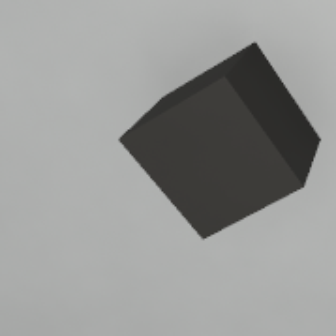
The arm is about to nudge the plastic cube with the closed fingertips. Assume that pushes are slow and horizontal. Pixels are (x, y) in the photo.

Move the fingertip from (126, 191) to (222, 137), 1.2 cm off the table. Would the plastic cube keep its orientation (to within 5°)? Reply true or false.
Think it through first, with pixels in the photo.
In the photo, it goes mostly right.
The center of mass is at (229, 139). Projected to the push's height, it's at (237, 127).
The push's line passes through the center of mass.
Pushing right, through the center of mass, slides it with almost no turn.
Answer: true
